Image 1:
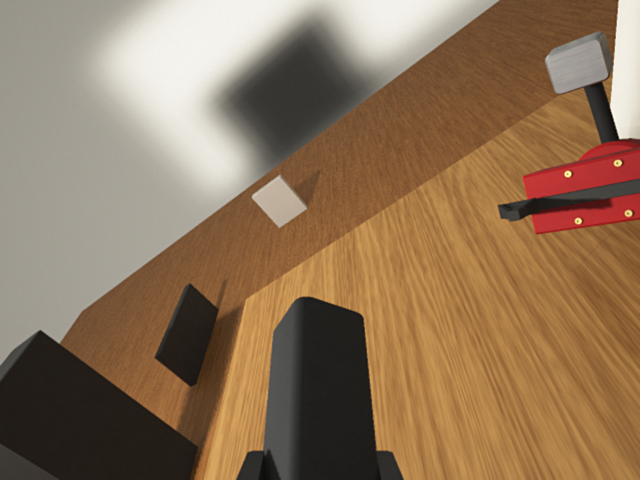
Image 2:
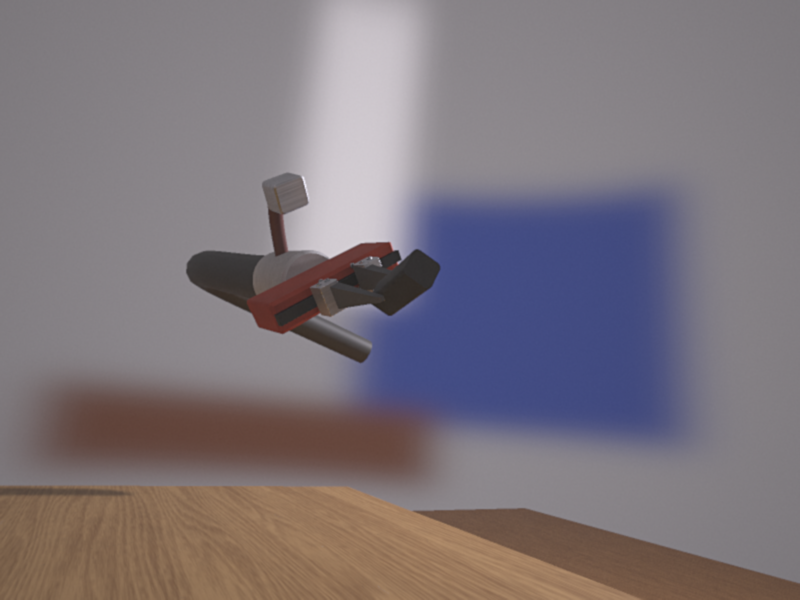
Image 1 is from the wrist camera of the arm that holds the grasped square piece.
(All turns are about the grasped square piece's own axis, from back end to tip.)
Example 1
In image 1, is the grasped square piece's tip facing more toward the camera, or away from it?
away
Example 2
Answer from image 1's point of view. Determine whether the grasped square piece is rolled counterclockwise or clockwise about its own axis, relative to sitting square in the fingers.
clockwise
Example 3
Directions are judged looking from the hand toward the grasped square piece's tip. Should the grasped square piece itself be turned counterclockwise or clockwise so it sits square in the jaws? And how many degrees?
26 degrees counterclockwise
